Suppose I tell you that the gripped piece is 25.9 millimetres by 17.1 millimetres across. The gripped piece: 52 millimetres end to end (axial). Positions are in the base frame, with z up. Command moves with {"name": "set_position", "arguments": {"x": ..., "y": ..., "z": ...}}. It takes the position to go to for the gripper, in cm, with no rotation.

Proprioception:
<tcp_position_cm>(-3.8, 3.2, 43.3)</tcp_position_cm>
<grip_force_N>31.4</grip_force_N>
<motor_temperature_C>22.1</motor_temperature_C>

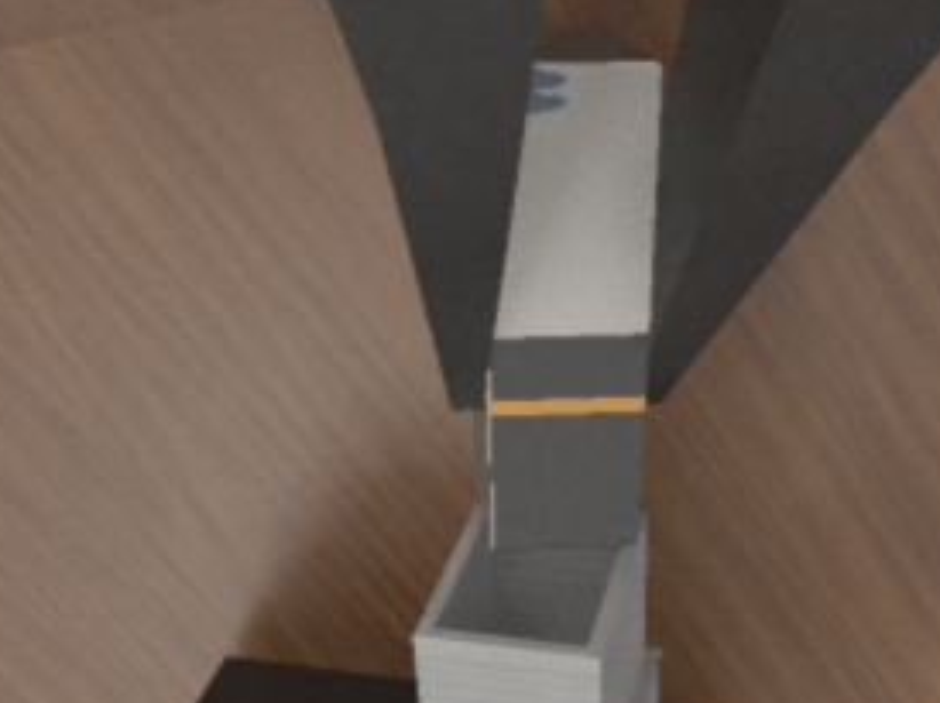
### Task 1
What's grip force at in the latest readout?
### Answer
31.4 N
